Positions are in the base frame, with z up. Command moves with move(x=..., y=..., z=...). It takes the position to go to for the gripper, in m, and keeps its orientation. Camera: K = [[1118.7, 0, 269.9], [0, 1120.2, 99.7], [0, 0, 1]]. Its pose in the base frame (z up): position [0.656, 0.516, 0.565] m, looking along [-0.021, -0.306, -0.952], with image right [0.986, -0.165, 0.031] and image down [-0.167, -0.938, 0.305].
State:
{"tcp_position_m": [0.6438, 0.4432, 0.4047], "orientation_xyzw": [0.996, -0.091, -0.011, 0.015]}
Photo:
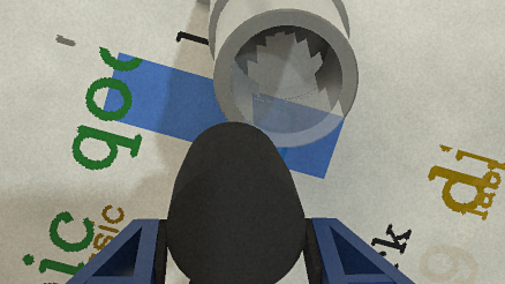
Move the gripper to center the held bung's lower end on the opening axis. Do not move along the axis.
move(x=0.6557, y=0.4542, z=0.4047)
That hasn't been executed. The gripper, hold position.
move(x=0.6438, y=0.4432, z=0.4047)
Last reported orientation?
[0.996, -0.091, -0.011, 0.015]
